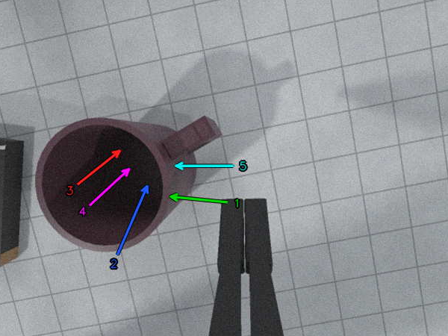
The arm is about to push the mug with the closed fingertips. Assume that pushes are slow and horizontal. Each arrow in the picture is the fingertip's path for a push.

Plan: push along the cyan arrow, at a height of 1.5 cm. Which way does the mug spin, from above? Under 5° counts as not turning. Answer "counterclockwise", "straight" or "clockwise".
straight

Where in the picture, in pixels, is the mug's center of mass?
(144, 169)

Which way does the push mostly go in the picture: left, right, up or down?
left
